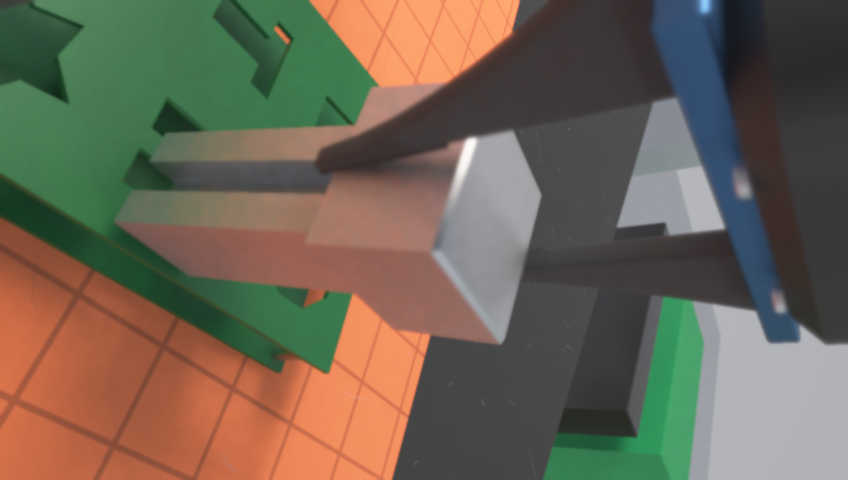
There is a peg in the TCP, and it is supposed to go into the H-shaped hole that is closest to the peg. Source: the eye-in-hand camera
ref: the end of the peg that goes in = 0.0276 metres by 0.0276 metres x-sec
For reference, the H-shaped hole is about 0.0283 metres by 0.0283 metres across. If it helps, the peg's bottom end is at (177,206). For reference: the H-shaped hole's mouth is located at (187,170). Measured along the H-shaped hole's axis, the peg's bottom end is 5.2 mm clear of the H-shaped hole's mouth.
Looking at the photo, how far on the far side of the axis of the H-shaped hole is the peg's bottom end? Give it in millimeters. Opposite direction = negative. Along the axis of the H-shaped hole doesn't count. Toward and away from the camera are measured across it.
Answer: -10.5
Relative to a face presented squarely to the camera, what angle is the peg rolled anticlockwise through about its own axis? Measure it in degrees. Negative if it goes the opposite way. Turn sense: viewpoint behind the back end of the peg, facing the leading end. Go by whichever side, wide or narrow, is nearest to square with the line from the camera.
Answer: -32.3
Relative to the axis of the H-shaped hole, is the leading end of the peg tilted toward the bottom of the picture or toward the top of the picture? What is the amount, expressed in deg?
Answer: 9.6° up
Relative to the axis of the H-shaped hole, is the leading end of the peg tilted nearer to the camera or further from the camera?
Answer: Nearer
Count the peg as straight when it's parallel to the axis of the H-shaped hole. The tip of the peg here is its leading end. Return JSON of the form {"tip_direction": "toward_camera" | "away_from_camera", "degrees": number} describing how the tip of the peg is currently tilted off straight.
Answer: {"tip_direction": "toward_camera", "degrees": 2.0}
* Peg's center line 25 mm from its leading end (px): (246,208)
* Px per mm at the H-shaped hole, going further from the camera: 2.9
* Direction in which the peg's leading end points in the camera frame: [-0.87, -0.05, 0.48]
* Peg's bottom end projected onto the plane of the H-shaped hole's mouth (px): (165,208)
